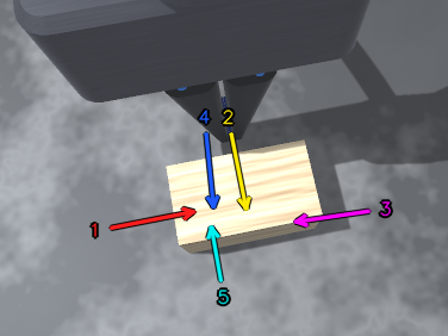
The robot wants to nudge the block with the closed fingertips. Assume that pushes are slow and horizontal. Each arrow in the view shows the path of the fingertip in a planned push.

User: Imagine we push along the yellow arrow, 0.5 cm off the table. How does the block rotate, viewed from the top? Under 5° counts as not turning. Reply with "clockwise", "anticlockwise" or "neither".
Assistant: neither
